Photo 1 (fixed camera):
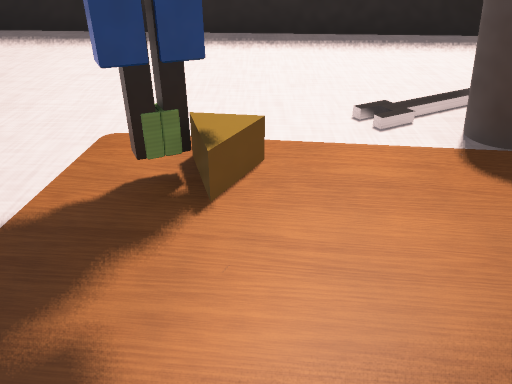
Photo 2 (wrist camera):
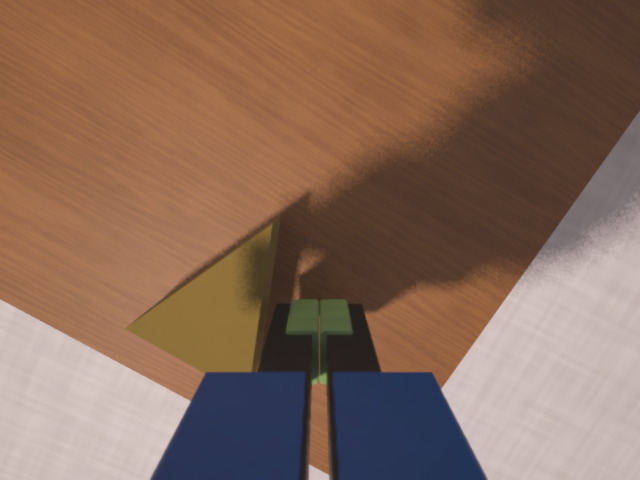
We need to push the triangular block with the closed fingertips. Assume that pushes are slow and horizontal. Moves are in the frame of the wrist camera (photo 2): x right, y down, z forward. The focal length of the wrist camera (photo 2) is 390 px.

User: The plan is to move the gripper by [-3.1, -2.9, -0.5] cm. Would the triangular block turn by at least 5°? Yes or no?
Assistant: Yes
